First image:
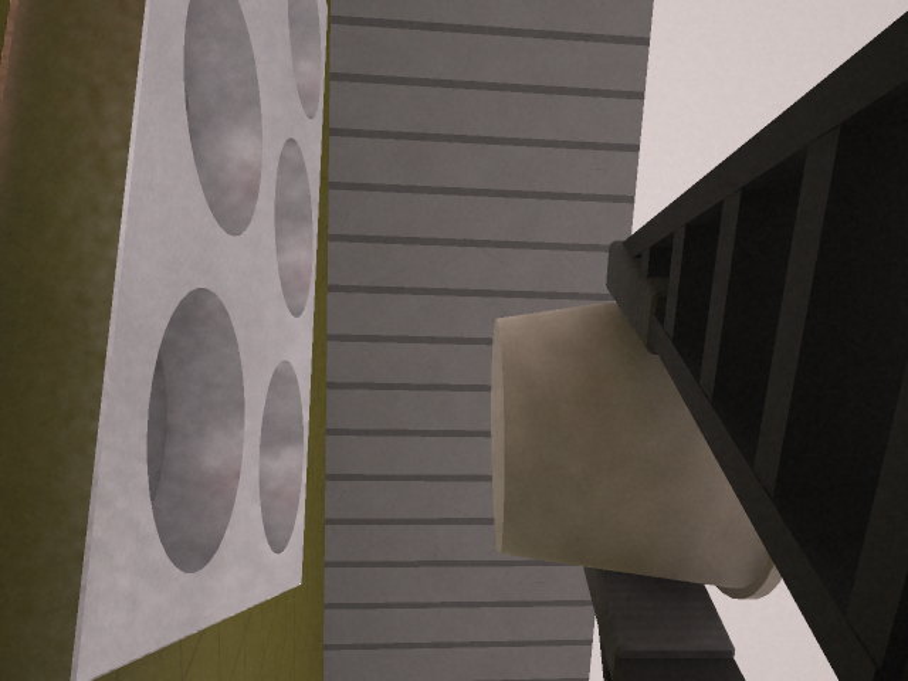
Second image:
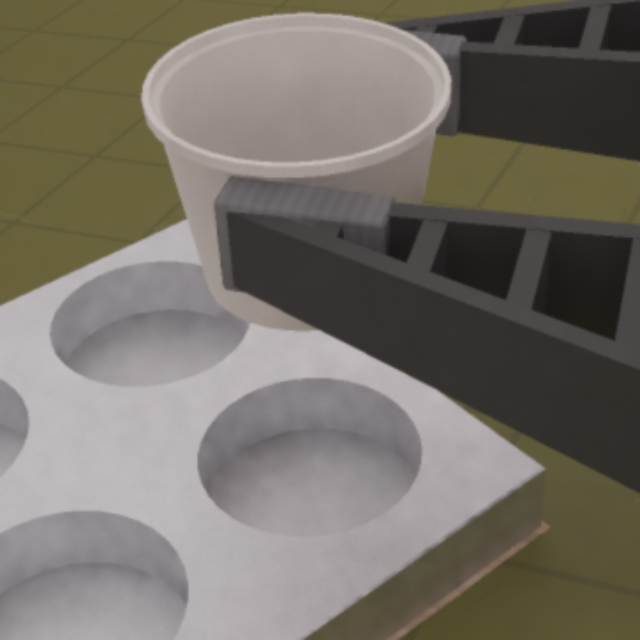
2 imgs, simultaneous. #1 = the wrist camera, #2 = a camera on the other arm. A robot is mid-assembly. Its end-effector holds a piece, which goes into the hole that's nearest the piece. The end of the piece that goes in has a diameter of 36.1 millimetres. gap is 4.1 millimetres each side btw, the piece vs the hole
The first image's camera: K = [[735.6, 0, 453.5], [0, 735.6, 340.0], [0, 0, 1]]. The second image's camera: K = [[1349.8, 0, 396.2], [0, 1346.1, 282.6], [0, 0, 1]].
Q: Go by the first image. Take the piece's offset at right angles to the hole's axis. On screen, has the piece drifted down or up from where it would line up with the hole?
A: Down
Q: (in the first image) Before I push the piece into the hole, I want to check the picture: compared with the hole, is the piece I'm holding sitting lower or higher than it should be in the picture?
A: lower
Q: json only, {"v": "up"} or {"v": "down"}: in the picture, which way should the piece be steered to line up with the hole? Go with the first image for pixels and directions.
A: {"v": "up"}
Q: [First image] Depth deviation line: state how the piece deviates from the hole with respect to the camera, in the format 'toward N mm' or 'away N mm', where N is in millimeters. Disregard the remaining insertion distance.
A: toward 1.7 mm
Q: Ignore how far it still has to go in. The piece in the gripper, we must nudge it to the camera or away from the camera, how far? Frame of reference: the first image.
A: Away from the camera, 1.7 mm.
